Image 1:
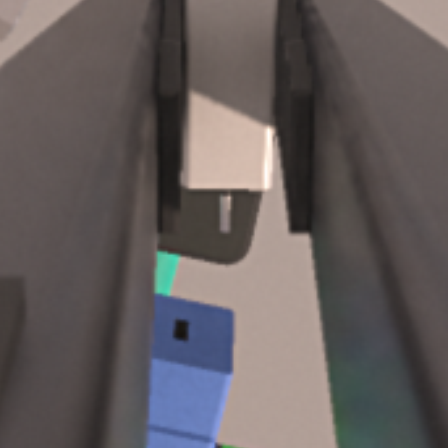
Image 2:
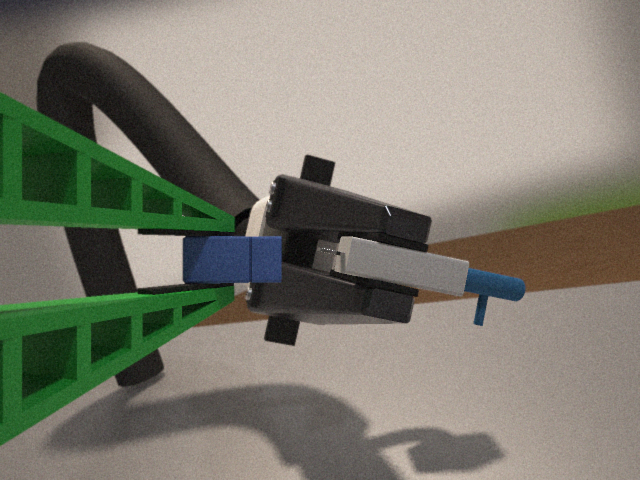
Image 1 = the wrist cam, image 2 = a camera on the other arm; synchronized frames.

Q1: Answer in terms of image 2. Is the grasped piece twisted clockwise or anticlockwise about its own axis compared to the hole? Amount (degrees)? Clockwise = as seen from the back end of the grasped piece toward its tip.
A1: Unclear from this view: somewhere between 7° clockwise and 23° anticlockwise. A closer look or another angle would help.
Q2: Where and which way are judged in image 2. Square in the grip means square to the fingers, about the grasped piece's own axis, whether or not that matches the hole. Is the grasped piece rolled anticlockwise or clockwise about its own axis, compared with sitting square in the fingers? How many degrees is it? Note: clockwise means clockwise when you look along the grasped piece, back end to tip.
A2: Can't tell exactly from this view: somewhere between 6° clockwise and 23° anticlockwise. A closer look or another angle would help.
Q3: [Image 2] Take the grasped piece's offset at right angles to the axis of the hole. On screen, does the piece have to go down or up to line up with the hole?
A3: Down
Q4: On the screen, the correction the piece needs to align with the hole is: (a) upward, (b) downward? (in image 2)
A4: (b) downward
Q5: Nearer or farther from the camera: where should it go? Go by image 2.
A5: farther
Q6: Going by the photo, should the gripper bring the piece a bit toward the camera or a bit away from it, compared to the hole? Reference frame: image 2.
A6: A bit away from the camera, 7.7 mm.
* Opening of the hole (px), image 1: [181, 329]
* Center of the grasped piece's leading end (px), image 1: [224, 225]
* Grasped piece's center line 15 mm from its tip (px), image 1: [228, 95]
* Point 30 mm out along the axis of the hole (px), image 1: [244, 69]
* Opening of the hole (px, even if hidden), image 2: [276, 258]
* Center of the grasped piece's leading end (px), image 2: [318, 249]
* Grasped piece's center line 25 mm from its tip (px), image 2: [409, 267]
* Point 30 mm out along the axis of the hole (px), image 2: [383, 258]
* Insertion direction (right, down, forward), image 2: [-0.97, 0.00, -0.24]
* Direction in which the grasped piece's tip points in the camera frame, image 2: [-0.96, -0.20, -0.22]
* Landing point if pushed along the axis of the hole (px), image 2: [281, 249]
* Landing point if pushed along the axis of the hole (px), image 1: [205, 301]
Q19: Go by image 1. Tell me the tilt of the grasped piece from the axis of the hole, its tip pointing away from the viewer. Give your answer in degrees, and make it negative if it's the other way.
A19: 0
